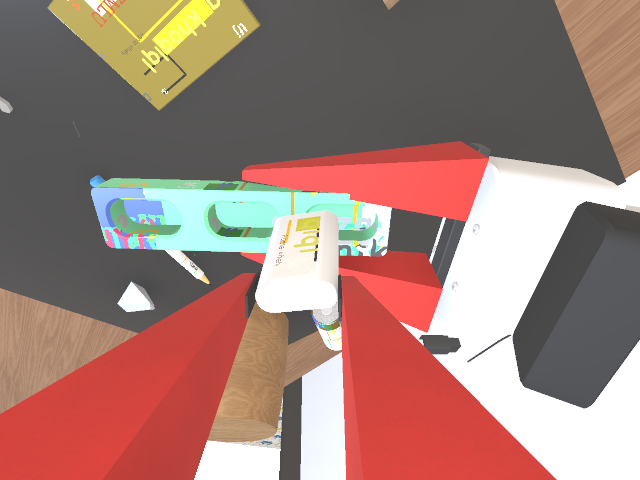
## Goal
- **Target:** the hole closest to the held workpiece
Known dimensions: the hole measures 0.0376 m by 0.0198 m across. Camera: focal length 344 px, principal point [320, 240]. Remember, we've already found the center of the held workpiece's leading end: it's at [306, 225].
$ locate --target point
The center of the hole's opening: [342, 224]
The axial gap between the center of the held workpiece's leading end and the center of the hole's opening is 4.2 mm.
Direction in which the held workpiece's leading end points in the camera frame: [0.05, -0.60, 0.80]
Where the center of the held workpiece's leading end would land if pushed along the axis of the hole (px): [307, 221]
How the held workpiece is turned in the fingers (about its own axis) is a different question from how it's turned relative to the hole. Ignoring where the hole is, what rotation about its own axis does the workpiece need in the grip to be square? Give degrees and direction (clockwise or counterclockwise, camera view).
11° clockwise
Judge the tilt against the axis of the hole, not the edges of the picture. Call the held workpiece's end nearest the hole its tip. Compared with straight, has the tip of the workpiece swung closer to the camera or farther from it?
closer
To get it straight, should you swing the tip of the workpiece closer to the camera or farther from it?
farther
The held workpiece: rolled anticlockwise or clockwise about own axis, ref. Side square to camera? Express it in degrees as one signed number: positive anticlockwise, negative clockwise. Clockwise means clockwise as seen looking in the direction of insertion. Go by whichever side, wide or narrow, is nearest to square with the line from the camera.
19
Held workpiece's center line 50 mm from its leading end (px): [296, 296]
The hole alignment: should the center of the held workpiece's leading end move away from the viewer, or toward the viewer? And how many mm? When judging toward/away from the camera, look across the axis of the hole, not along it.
Away, 0.2 mm
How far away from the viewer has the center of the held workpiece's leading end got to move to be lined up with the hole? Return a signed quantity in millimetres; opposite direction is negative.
0.2
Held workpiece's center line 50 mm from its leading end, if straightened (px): [296, 279]
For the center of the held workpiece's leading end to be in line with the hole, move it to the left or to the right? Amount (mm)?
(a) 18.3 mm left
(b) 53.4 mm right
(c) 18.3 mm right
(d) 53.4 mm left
c
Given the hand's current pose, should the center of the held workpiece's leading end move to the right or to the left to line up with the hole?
Right
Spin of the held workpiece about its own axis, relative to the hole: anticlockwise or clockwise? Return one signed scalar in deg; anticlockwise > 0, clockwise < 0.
11
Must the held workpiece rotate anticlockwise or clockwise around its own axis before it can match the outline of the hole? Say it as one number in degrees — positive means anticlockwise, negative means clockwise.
-11
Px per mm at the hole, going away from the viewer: 1.8
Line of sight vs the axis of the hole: 24°
